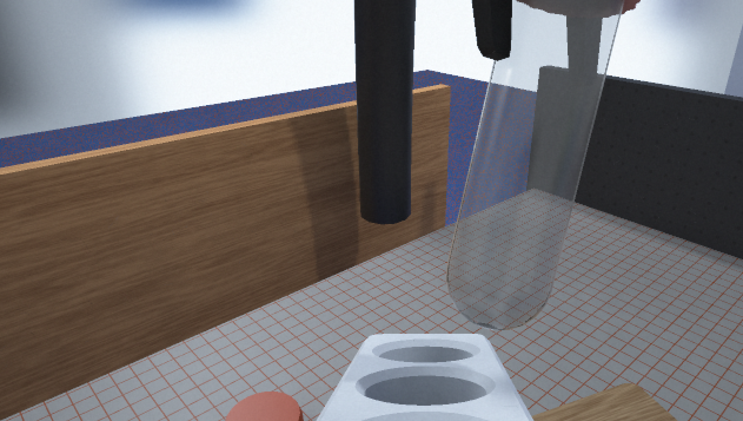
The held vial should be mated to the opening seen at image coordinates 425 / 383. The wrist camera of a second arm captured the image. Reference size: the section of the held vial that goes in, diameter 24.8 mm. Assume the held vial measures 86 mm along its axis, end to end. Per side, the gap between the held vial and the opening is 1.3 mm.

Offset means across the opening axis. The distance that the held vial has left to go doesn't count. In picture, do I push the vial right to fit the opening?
No

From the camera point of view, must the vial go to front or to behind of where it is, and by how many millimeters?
To front, 6.4 mm

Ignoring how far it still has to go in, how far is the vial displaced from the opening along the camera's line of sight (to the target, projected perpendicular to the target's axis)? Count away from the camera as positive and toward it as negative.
+6.4 mm

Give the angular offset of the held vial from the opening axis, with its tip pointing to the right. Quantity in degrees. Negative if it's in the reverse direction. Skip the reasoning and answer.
-13

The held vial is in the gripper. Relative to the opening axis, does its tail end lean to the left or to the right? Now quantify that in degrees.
13° right

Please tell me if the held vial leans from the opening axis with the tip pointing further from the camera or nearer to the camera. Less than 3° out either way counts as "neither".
Further

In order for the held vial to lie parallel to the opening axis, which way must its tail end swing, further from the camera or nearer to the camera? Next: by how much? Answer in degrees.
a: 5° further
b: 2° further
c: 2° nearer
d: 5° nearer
a

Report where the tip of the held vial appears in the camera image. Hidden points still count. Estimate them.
(486, 326)

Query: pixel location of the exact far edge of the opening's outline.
(428, 367)

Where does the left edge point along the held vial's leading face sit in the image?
(476, 323)

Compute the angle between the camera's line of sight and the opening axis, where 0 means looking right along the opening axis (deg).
74

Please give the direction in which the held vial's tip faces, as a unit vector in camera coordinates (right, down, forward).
[-0.22, 0.97, 0.10]

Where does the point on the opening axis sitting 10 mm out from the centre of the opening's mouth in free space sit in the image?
(425, 338)

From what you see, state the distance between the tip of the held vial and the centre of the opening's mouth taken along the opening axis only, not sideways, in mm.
11.6

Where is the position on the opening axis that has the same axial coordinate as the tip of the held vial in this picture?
(425, 331)

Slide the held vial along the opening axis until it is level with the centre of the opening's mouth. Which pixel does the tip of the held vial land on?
(487, 376)
